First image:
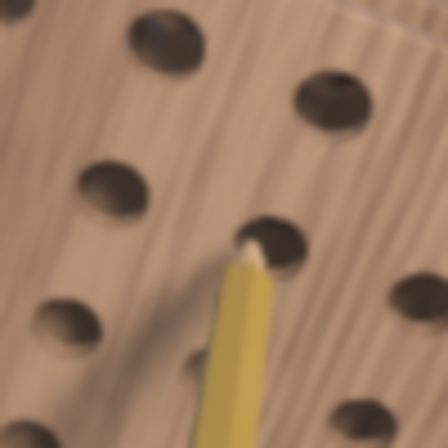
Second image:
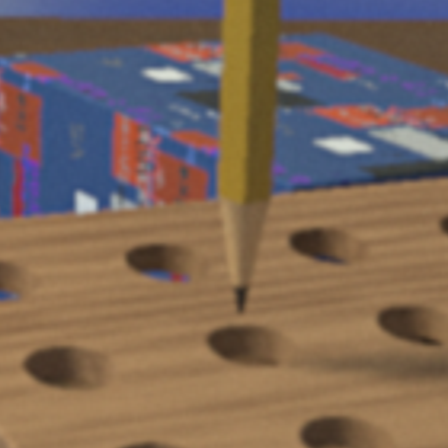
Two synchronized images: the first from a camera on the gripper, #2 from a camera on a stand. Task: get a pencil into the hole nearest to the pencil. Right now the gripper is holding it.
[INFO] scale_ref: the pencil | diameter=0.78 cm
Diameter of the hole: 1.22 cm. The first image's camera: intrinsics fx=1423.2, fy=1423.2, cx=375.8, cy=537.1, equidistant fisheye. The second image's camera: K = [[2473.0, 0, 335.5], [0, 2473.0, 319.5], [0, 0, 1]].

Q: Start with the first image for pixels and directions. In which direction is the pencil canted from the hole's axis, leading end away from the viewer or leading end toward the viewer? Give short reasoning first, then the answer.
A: Leading end at [252, 238]
50 mm back along its center line: [228, 398]
If it were straight, that would be at [221, 435]
The difference has a component of 36.3 px toward the viewer
At about 6.86 px/mm, that's 36.3 / 6.86 = 5.3 mm
Its back end leans asin(5.3 / 50) = 6° that way, so its leading end points away from the viewer
So: away
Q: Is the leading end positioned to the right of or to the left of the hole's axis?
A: left
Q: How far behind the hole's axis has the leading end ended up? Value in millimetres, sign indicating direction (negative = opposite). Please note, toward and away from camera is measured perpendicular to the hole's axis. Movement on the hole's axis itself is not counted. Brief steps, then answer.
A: The first image: leading end at [252, 238], hole at [270, 249]
The second image: leading end at [240, 312], hole at [252, 345]
Let g be the gap along the axis, d the offset away from the first image's camera, and s the offset to the right in the first image
s ≈ -3.0 mm
In the first image it looks -1.4 mm out along the axis: 0.48 g + 0.88 d + 0.01 s = -1.4
In the second image it looks 4.0 mm out along the axis: 0.9 g + 0.31 d + 0.32 s = 4.0
Solving: g = 7.4 mm, d = -5.6 mm
So: -5.6
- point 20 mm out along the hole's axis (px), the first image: [261, 316]
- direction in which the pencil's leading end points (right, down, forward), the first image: [-0.02, -0.56, 0.83]
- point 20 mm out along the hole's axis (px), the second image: [271, 207]
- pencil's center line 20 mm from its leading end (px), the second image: [246, 172]
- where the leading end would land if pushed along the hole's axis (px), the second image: [233, 363]
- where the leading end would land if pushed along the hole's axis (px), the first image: [256, 215]
